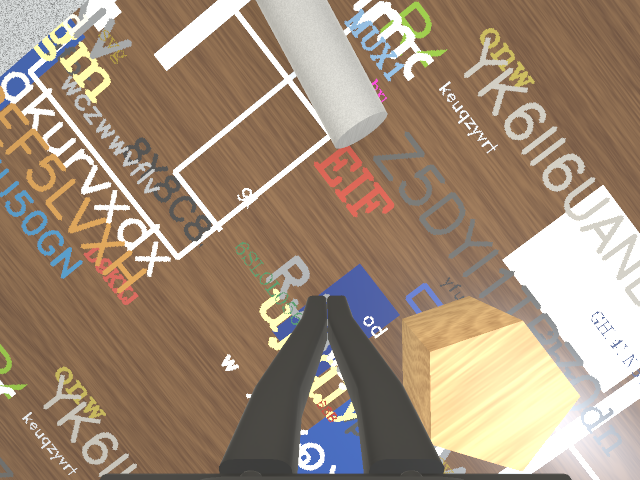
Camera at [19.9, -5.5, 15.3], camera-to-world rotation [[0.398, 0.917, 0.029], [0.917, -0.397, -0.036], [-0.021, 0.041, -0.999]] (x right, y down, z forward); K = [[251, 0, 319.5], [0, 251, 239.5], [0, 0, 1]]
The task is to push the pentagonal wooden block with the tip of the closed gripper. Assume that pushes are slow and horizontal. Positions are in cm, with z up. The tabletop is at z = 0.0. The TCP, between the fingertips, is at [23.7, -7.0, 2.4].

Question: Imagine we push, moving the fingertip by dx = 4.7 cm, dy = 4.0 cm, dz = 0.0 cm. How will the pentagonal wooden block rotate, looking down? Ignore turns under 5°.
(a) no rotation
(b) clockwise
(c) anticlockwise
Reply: a

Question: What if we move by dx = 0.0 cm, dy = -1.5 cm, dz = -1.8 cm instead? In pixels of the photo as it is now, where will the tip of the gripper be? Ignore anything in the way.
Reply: [302, 309]

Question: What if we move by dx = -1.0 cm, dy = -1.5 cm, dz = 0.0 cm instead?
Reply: [292, 303]
